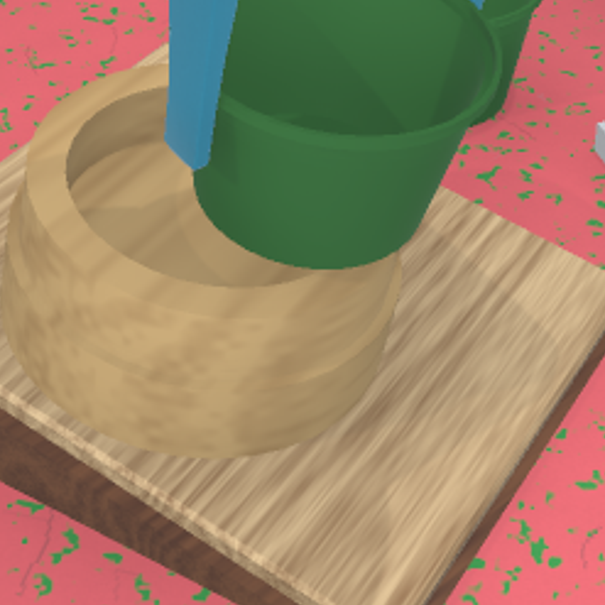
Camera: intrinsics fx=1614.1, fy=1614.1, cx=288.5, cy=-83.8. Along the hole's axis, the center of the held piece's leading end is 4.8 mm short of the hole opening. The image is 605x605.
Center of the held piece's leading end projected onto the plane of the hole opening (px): (304, 208)
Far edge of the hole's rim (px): (240, 89)
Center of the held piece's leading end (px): (309, 187)
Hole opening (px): (218, 178)
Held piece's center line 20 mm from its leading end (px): (325, 94)
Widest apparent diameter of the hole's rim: 305 px
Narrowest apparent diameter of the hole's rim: 197 px
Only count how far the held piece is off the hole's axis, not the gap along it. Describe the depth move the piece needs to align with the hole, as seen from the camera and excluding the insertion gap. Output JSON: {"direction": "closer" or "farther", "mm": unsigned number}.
{"direction": "farther", "mm": 3.3}
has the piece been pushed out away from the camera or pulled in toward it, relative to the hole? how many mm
pulled in toward the camera, 3.3 mm
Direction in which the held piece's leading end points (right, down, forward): [-0.13, 0.85, 0.51]
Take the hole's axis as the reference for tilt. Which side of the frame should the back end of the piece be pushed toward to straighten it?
Right
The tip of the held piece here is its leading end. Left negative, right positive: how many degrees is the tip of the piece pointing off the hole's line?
2°
